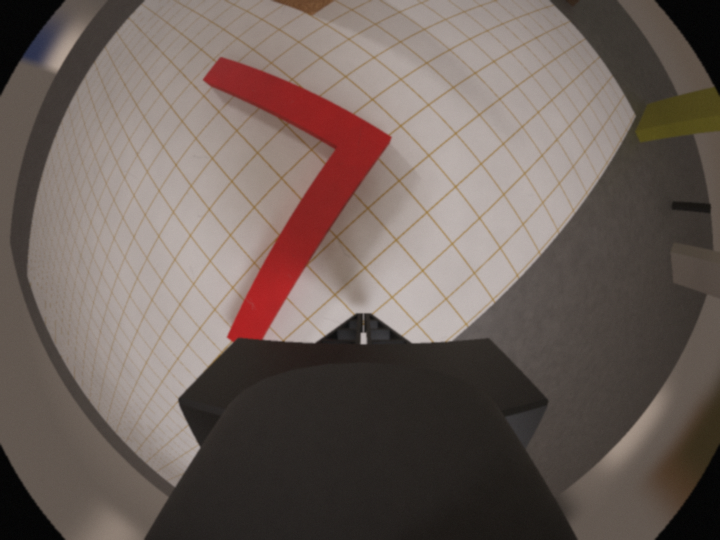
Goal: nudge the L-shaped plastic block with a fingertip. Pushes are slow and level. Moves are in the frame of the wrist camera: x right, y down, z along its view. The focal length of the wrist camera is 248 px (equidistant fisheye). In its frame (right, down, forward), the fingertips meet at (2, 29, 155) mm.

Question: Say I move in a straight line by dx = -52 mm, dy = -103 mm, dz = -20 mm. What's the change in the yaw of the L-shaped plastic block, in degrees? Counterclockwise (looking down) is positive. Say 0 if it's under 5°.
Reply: 0
